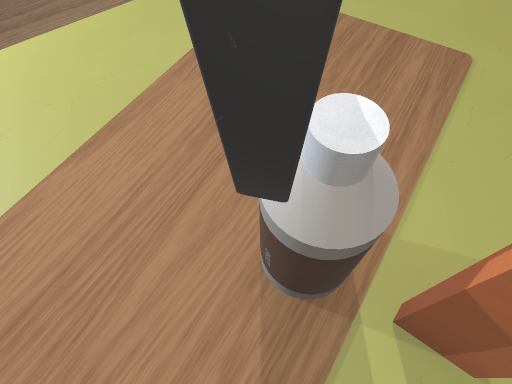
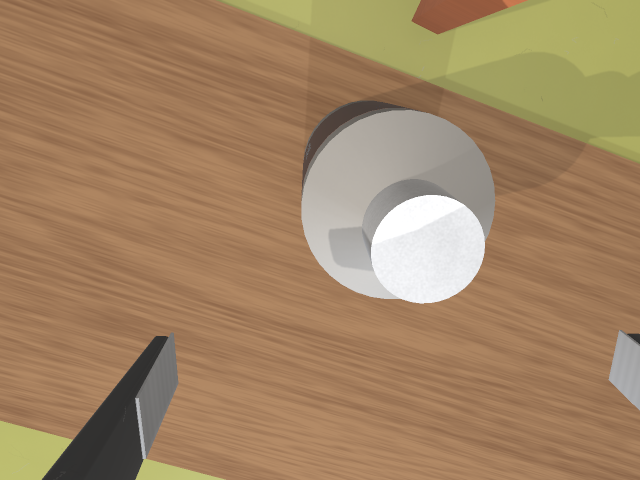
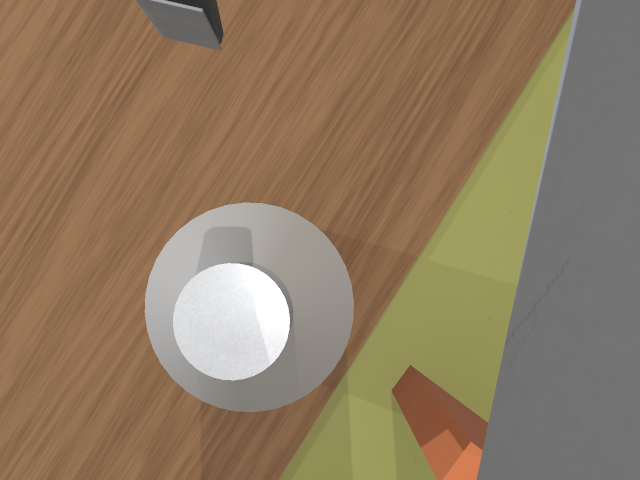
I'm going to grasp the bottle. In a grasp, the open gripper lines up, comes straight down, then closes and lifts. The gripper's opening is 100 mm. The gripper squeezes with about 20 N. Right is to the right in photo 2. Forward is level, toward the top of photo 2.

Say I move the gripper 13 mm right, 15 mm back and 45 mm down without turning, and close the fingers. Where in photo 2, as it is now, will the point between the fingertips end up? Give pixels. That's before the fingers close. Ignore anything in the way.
[411, 324]

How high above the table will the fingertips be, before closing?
105 mm

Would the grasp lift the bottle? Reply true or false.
false

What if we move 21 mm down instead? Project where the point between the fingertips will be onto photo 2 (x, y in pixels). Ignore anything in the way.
[383, 315]

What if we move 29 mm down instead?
[379, 303]

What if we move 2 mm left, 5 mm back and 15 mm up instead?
[401, 419]
